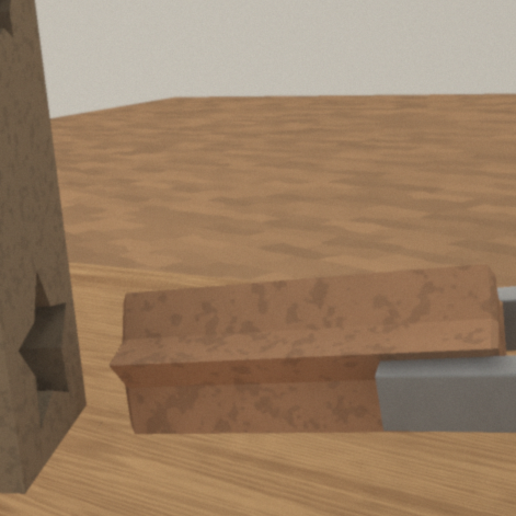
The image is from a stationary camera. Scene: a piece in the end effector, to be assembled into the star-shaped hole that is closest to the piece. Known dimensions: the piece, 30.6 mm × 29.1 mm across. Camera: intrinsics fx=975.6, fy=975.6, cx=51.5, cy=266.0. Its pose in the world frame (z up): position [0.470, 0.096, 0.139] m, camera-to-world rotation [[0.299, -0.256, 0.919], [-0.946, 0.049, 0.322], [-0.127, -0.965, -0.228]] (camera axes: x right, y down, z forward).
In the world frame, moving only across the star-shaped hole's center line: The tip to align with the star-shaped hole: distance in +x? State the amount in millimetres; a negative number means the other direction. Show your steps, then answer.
Move down in the image ≈ -3.3 mm, along [-0.33, 0.00, -0.94]
Move away from the camera ≈ -21.3 mm, along [0.94, 0.00, -0.33]
x: -3.3 × -0.33 + -21.3 × 0.94 = -18.9 mm
Answer: -18.9
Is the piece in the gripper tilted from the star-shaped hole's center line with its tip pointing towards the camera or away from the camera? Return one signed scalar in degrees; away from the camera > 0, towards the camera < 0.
9
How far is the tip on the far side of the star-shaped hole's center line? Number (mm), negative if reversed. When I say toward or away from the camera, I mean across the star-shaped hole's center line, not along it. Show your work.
Tip at [134, 362], star-shaped hole at [47, 348]
Gap along the axis ≈ 13.2 mm
Pushed straight in, it lands at [78, 363]
Its miss has a component of 30.8 px away from the camera
Scale that way ≈ 1.45 px/mm
Offset = 30.8 / 1.45 = 21.2 mm
Answer: 21.2
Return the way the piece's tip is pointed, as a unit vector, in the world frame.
[0.14, 0.99, -0.08]
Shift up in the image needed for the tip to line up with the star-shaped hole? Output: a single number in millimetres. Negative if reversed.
3.3
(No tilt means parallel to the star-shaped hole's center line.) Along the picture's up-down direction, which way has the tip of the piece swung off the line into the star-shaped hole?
Downward
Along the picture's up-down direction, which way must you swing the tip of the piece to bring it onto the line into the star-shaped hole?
Upward
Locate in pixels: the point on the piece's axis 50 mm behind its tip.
[366, 352]
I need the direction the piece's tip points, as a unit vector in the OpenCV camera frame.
[-0.88, 0.09, 0.46]
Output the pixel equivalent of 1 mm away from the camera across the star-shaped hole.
1.6
